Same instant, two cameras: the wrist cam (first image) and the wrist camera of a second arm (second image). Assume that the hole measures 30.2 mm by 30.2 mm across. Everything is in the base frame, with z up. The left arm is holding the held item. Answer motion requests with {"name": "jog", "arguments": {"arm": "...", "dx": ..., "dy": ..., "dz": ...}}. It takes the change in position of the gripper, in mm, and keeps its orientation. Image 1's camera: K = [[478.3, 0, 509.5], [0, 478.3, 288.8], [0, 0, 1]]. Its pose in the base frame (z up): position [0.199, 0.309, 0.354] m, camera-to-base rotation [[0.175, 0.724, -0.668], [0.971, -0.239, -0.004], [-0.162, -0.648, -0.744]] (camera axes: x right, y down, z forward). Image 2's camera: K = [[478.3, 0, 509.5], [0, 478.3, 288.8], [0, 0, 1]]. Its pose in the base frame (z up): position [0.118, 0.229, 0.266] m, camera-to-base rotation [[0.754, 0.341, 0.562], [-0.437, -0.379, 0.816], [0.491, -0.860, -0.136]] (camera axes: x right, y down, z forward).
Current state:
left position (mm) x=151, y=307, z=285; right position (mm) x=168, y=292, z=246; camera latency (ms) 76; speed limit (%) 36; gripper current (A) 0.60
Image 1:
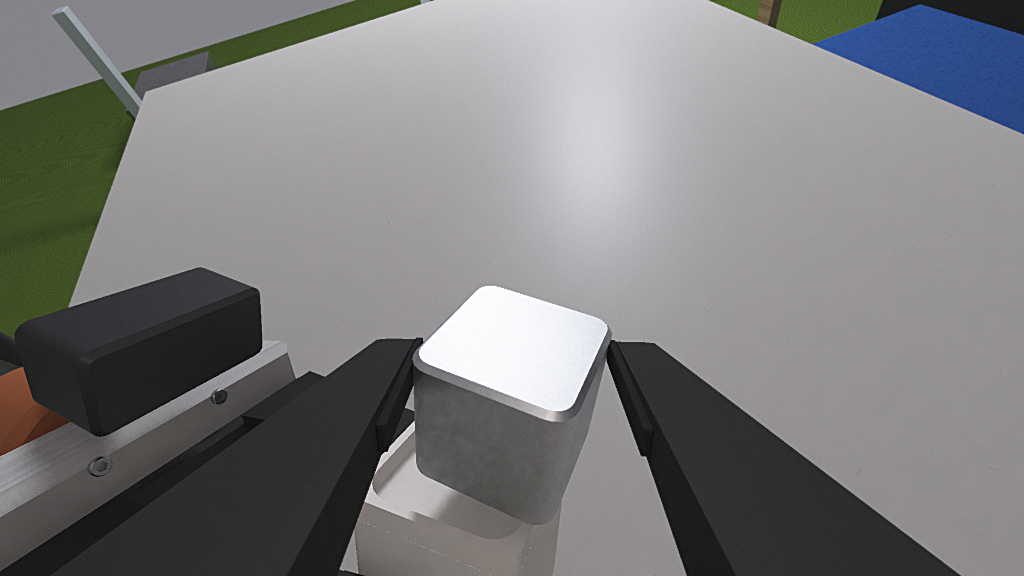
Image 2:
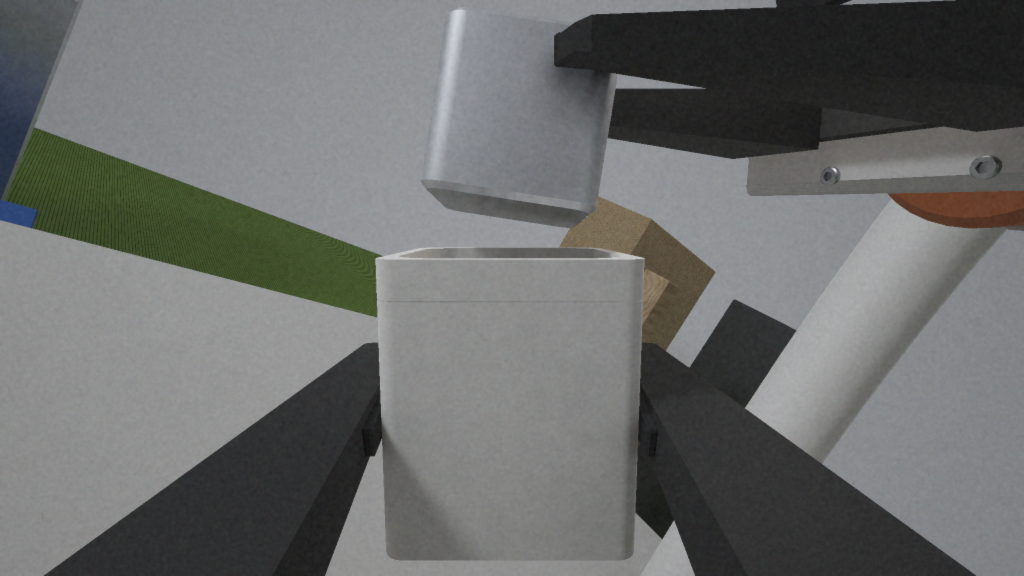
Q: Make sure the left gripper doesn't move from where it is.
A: {"name": "jog", "arguments": {"arm": "left", "dx": 0, "dy": 0, "dz": 0}}
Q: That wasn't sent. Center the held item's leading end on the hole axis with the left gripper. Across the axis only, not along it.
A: {"name": "jog", "arguments": {"arm": "left", "dx": -4, "dy": -7, "dz": 0}}
